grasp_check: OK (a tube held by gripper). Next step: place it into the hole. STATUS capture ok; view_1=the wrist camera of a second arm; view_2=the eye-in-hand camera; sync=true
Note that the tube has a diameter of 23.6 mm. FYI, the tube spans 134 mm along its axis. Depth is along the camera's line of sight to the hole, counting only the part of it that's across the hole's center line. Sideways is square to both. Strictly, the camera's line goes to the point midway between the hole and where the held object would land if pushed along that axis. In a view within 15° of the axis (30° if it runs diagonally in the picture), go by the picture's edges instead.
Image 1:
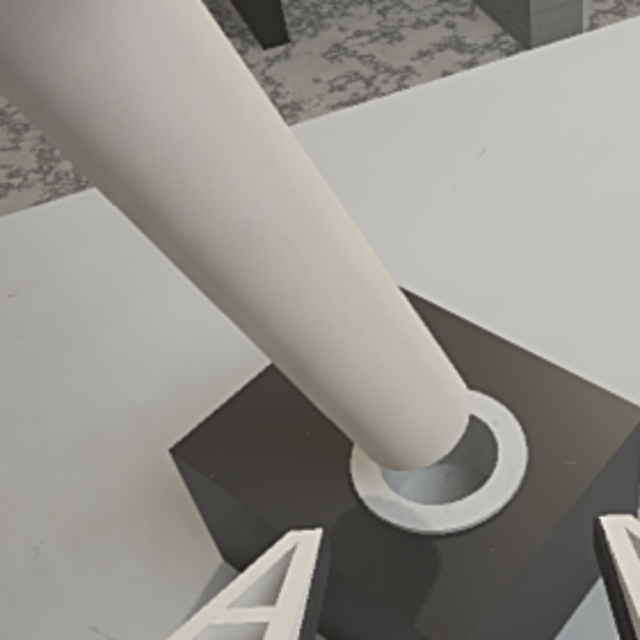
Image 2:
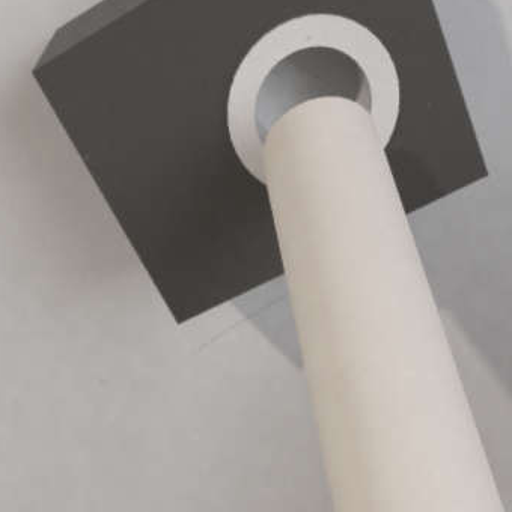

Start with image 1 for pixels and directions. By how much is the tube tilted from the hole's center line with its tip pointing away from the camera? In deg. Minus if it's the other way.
+10
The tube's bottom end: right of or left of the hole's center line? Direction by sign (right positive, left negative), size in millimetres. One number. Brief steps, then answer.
Tip at (412, 414), hole at (438, 454)
Gap along the axis ≈ 15.4 mm
Pushed straight in, it lands at (421, 461)
Its miss has a component of 17.9 px left
Scale that way ≈ 4.83 px/mm
Offset = 17.9 / 4.83 = 3.7 mm
Final answer: -3.7
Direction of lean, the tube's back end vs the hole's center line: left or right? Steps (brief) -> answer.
Tip at (412, 414)
50 mm back along its center line: (294, 273)
If it were straight, that would be at (375, 213)
The difference has a component of 87.9 px left
At about 6.5 px/mm, that's 87.9 / 6.5 = 13.5 mm
Its back end leans asin(13.5 / 50) = 16° that way, so its tip points right
Final answer: Left
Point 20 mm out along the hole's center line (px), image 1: (428, 391)
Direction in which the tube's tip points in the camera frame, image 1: [0.30, 0.51, 0.80]
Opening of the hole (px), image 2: (312, 110)
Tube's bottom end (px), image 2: (319, 150)
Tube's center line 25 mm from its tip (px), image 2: (340, 230)
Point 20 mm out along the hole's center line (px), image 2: (322, 137)
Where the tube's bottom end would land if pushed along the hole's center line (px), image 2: (312, 129)
